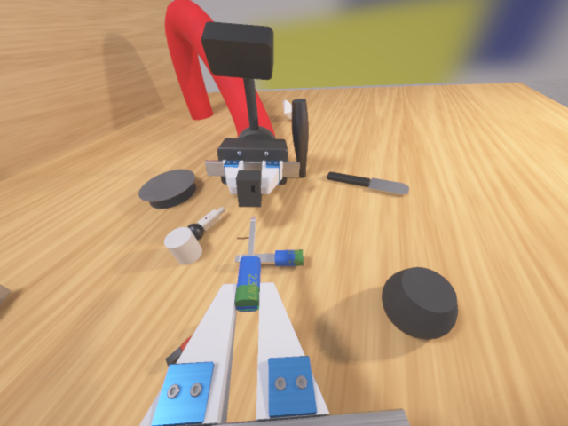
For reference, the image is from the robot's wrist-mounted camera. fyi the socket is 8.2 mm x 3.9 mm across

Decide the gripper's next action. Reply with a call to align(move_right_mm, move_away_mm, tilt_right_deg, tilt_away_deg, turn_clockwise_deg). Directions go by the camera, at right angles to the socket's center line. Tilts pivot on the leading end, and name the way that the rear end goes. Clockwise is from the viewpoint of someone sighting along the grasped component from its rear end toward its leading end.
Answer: align(-4.1, -0.5, -2, -5, 0)
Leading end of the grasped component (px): (253, 219)
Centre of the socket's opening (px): (252, 189)
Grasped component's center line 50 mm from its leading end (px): (249, 273)
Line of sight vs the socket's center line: 30°
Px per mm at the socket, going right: 1.0
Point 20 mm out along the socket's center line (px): (251, 199)
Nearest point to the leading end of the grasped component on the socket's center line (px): (248, 218)
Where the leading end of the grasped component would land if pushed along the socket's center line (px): (256, 190)
